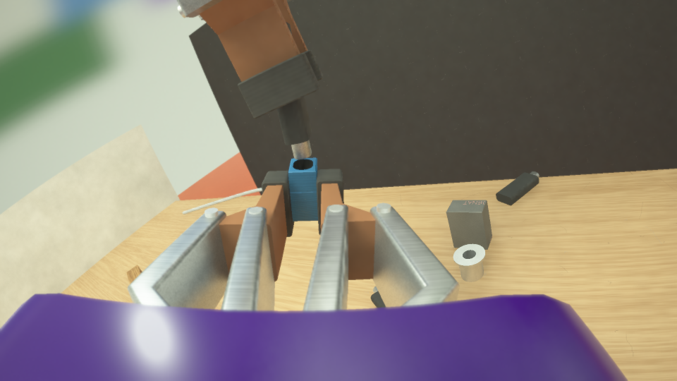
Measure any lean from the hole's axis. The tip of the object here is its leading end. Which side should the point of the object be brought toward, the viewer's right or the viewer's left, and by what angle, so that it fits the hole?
The viewer's left, 9°
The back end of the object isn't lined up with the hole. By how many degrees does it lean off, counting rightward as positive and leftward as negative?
-9°
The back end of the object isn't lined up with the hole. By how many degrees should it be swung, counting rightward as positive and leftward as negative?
+9°
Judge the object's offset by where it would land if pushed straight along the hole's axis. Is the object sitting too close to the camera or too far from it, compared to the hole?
Too far
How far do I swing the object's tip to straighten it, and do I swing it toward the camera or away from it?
6°, away from the camera
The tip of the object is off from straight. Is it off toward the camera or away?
toward
